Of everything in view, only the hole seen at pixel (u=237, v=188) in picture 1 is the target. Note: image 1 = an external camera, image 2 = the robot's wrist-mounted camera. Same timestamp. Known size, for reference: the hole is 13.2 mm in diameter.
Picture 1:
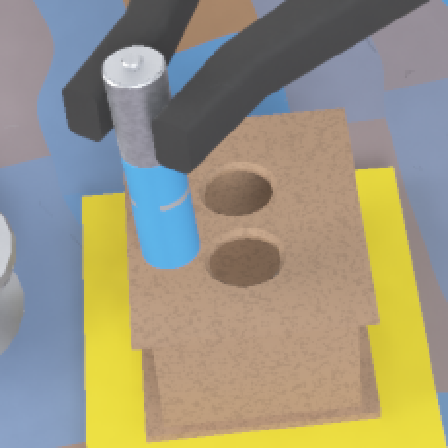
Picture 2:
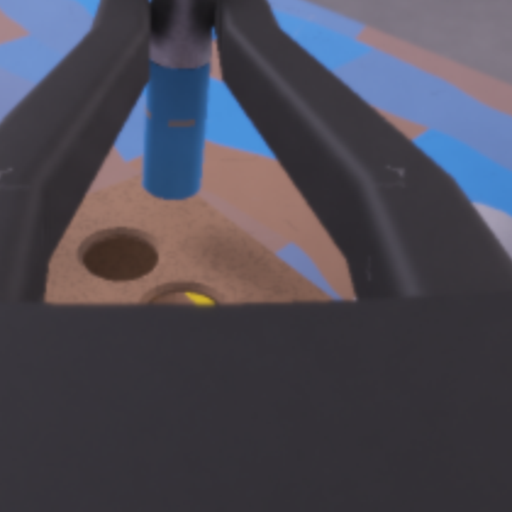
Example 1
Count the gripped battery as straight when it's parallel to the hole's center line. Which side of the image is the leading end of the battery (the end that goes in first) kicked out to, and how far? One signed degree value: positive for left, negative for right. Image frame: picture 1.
-3°
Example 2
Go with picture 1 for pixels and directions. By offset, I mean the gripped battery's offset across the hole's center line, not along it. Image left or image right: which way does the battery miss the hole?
Image left
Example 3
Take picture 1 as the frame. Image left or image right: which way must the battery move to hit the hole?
Image right
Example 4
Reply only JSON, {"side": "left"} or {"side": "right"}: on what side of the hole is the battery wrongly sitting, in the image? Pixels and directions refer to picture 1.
{"side": "left"}
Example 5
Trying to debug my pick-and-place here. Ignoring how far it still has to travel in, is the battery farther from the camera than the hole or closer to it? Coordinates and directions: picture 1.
Closer
